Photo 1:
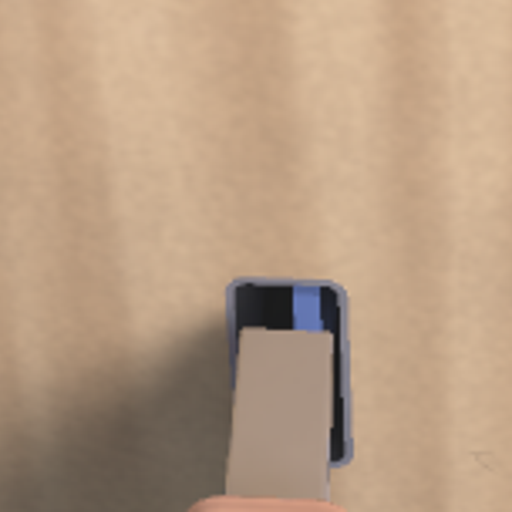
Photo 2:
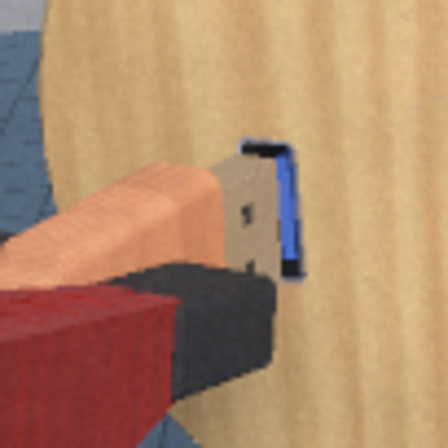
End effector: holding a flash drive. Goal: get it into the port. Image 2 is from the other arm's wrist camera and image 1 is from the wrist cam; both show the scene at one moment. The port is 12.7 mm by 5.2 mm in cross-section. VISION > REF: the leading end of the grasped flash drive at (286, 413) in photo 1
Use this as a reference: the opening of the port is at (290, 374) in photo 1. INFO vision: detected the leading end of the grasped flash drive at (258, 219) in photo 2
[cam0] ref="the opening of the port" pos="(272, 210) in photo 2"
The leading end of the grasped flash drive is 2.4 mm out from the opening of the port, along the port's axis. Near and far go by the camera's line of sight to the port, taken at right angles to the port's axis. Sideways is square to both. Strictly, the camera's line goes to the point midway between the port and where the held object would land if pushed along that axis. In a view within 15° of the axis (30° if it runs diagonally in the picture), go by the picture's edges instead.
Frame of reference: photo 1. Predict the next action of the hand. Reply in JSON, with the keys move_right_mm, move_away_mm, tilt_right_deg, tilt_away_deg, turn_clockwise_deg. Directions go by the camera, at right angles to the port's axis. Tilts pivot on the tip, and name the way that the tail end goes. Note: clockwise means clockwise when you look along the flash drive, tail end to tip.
{"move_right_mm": 0.0, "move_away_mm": 0.0, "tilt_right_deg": -2, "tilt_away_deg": 1, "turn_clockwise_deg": -3}
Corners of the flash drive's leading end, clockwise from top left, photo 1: (240, 324), (333, 328), (329, 497), (241, 493)
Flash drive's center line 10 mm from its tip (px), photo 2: (201, 255)
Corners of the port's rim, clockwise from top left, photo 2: (241, 140), (292, 145), (302, 280), (253, 273)
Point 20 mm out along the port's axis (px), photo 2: (148, 287)
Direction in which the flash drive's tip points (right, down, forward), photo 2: [0.43, -0.35, 0.83]
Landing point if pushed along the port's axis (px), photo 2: (272, 211)
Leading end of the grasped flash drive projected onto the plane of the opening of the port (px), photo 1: (290, 375)
